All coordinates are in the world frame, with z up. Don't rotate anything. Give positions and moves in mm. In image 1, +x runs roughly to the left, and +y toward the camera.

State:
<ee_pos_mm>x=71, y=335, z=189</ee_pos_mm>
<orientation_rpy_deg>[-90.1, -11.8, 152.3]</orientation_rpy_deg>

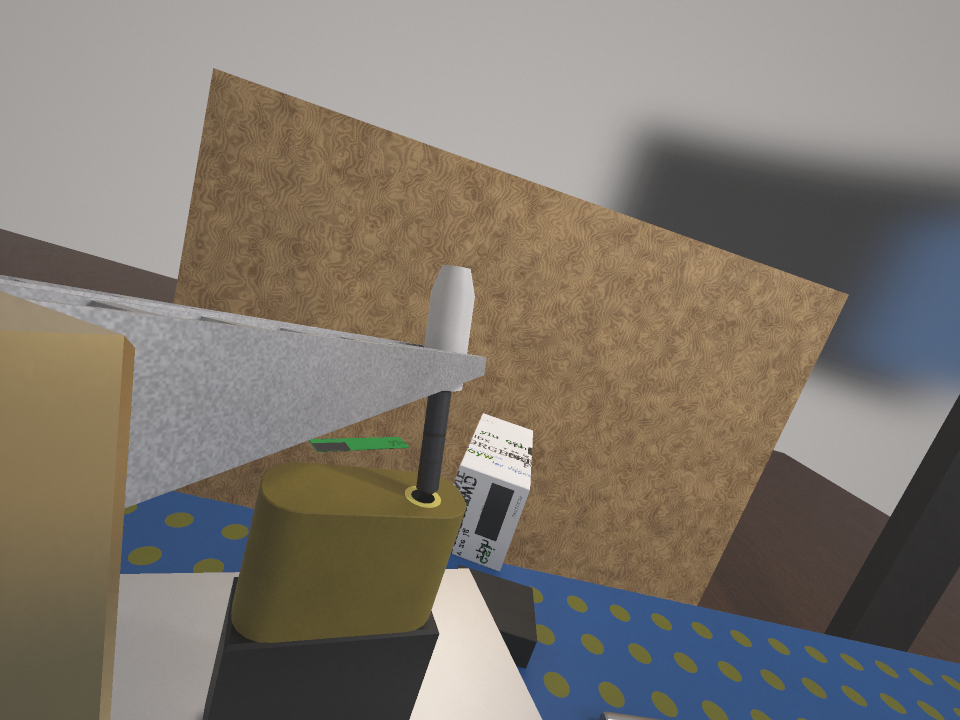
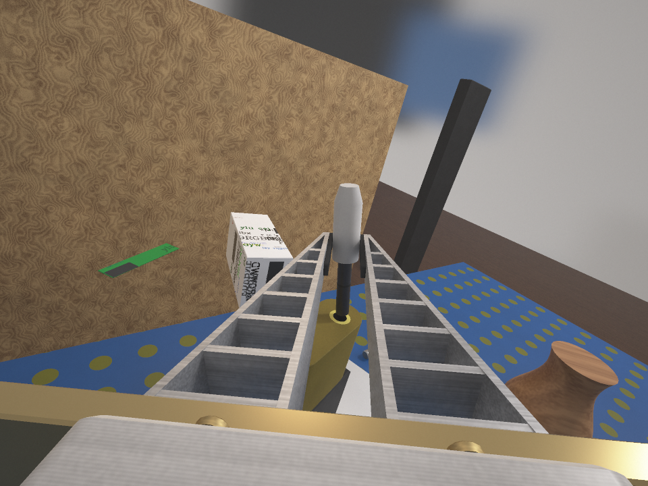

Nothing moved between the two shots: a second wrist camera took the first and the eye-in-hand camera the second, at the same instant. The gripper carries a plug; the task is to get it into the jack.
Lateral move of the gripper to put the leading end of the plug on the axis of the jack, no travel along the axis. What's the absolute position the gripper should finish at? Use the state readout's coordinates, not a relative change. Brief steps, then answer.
Now at x=71, y=335, z=189
Move by x=1, y=0, z=0
x: 71 + 1 = 72
y: 335 + 0 = 335
z: 189 + 0 = 189
Answer: x=72, y=335, z=189
